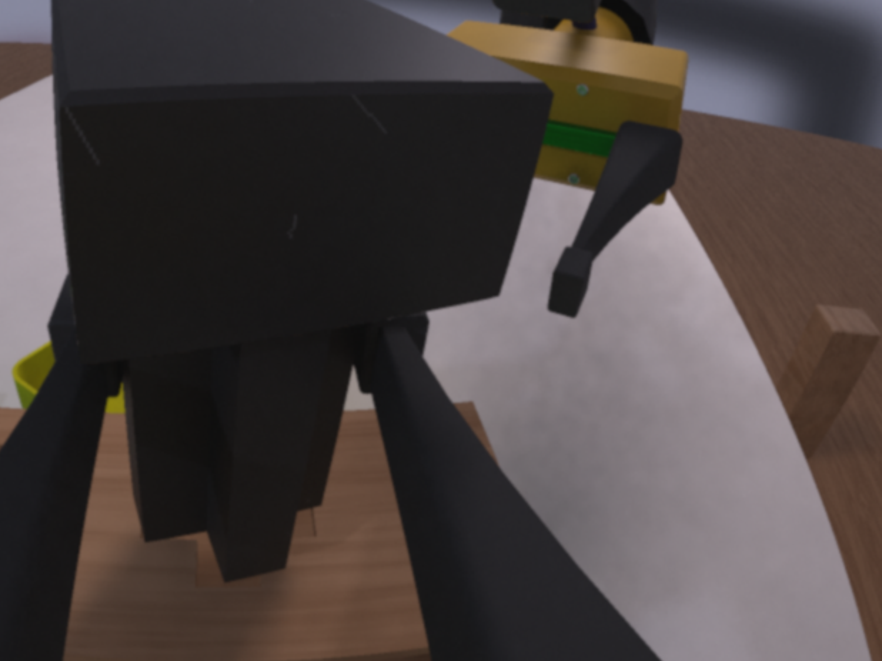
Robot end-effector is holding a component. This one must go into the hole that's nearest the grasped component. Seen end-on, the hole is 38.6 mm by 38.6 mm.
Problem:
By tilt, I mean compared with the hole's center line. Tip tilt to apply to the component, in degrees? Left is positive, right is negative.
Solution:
-4°
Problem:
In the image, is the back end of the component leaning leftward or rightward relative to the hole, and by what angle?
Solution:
Rightward, 4°
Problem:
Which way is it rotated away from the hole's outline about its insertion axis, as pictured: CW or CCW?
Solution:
CCW
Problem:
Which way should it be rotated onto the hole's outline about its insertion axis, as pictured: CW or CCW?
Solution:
CW
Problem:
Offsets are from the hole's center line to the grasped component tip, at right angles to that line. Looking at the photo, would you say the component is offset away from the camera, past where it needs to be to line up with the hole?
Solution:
No
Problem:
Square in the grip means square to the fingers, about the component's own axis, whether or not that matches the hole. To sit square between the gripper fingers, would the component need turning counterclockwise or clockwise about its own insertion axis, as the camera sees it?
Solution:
Clockwise
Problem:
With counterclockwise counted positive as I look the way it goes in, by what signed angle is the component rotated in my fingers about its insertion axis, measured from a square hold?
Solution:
16°
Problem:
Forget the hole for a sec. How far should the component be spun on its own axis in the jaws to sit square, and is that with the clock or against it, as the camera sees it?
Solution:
16 degrees with the clock
